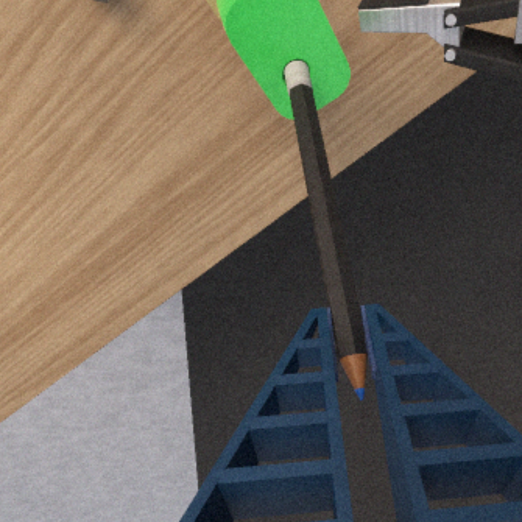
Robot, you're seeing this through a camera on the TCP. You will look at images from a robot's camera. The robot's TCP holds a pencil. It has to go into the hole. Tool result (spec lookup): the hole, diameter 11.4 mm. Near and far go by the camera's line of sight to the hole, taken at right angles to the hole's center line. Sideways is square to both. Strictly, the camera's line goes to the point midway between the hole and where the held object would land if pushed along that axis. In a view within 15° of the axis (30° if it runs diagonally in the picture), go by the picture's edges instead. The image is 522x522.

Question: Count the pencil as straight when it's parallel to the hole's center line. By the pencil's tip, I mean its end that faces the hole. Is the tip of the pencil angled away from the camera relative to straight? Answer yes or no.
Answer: no
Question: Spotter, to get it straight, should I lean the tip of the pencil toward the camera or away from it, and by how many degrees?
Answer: Away from the camera, 13°
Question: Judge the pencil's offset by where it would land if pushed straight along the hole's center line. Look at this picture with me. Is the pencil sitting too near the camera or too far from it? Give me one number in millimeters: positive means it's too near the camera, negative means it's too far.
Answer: +3 mm
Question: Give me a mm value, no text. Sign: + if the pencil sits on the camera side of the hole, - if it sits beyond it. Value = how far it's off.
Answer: 3
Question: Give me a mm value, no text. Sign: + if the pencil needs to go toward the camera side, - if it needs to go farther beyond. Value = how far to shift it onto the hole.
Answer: -3
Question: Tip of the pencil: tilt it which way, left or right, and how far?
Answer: 12° to the left
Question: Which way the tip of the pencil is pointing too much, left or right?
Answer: It points too much to the right.
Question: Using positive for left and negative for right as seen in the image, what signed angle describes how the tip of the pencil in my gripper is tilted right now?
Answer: -12°
